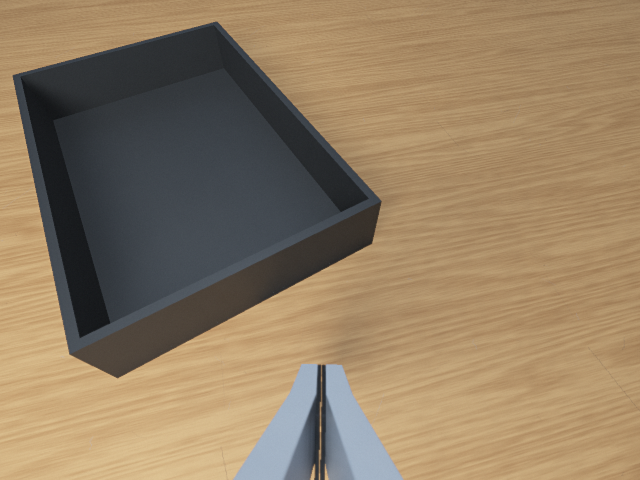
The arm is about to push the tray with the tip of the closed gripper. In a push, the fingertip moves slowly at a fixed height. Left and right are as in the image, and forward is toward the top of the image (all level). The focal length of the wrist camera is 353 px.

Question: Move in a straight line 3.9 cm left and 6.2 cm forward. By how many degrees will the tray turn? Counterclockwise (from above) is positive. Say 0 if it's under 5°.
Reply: 0
